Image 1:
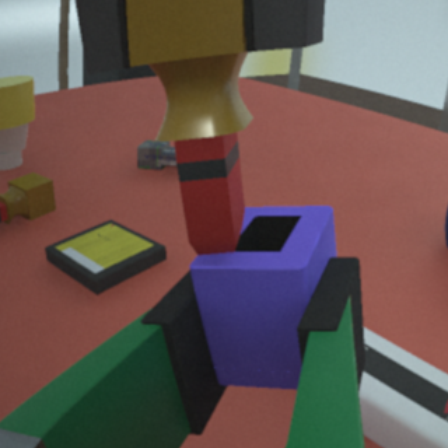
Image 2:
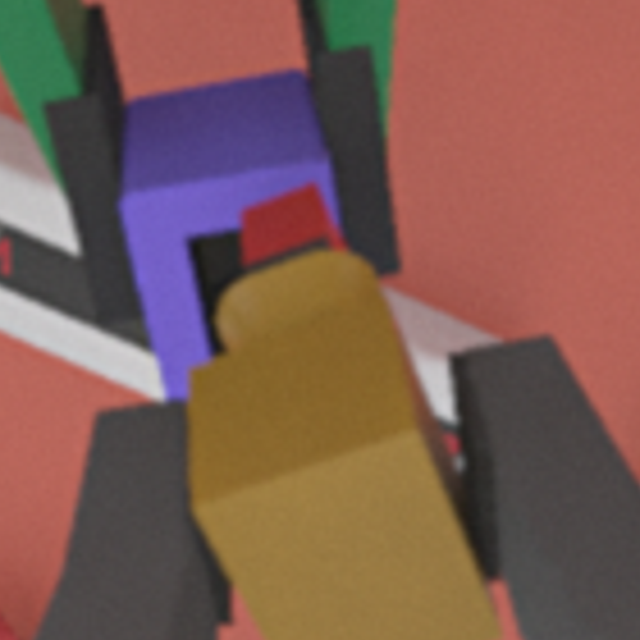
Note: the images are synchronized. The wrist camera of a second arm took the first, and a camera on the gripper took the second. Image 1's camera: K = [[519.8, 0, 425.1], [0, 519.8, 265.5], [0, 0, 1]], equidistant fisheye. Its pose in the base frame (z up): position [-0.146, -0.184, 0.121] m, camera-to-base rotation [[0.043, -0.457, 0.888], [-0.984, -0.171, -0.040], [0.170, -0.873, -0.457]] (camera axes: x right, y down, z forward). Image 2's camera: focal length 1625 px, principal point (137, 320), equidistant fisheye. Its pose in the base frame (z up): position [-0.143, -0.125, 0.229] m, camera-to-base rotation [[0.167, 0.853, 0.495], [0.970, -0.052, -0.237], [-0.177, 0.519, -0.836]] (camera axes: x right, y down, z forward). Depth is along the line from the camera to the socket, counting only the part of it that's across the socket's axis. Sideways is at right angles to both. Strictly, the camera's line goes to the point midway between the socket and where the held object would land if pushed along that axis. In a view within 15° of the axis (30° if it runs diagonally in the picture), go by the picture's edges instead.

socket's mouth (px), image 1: (266, 232)
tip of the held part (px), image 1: (221, 240)
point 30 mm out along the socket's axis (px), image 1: (250, 82)
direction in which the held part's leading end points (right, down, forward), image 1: [-0.01, 0.91, 0.42]
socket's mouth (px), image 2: (246, 300)
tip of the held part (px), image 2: (303, 241)
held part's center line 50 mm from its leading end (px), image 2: (350, 544)
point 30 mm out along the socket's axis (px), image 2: (262, 456)
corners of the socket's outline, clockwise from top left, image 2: (183, 236), (282, 219), (307, 361), (213, 376)
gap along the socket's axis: 1.3 mm
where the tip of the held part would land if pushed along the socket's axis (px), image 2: (302, 236)
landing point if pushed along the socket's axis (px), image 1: (222, 246)
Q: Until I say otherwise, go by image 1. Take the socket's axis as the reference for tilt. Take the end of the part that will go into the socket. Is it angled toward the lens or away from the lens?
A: Toward the lens
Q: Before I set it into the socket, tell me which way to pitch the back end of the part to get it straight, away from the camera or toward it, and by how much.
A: Toward the camera by 2°
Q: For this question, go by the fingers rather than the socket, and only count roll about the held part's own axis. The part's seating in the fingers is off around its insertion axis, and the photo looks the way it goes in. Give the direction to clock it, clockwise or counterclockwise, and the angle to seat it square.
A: clockwise, 13°
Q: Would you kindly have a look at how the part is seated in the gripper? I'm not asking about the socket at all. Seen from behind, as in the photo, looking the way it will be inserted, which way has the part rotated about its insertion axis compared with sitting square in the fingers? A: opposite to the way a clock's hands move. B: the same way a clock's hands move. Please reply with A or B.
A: A
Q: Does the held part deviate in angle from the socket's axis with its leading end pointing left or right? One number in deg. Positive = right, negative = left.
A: -1
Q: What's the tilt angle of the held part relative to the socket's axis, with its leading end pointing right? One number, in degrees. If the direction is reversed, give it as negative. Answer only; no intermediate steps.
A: -1
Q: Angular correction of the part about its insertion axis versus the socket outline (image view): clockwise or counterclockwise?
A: clockwise
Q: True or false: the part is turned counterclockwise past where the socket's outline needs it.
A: True
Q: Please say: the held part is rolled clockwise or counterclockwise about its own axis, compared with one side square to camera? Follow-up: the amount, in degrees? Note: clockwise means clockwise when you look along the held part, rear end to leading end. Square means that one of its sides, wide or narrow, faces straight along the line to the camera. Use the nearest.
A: clockwise, 12 degrees
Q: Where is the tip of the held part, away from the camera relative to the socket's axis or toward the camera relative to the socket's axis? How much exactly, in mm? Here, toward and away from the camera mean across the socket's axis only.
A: toward, 3.5 mm
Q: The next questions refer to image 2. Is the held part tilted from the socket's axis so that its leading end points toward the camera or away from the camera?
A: toward
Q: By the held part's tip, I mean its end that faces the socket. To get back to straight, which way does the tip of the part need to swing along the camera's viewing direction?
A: Away from the camera
